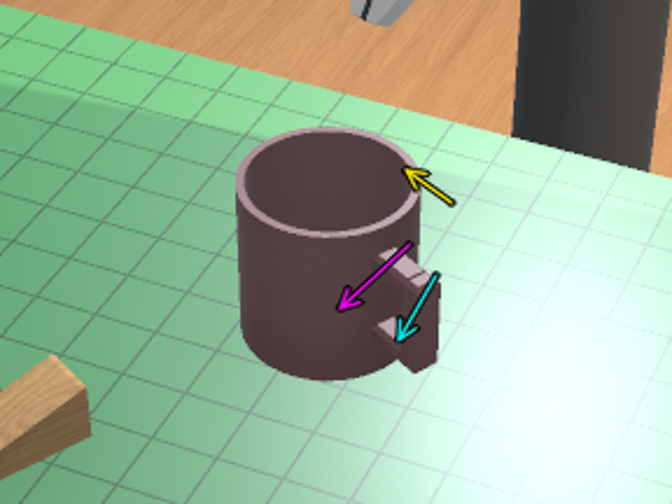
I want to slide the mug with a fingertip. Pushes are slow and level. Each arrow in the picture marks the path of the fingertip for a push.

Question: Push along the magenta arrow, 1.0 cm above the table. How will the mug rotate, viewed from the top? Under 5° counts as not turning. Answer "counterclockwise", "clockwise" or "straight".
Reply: straight
